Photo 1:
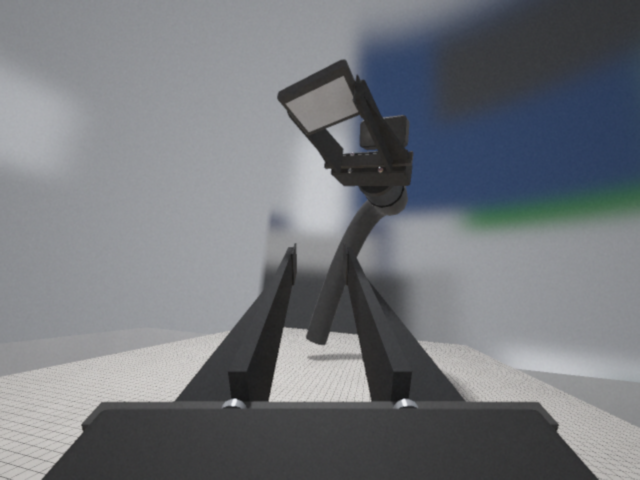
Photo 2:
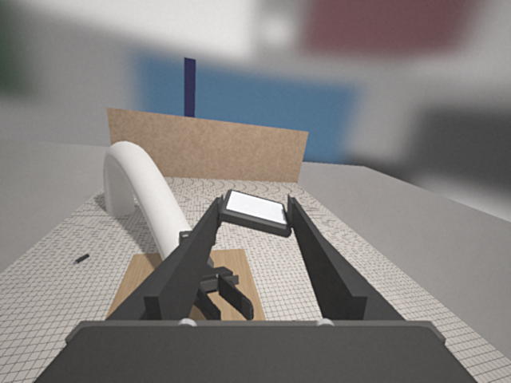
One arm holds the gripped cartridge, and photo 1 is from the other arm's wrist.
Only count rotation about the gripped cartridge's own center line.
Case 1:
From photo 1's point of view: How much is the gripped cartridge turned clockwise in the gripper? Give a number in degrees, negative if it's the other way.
-16.2
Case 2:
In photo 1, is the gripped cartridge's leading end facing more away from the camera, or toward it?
Toward
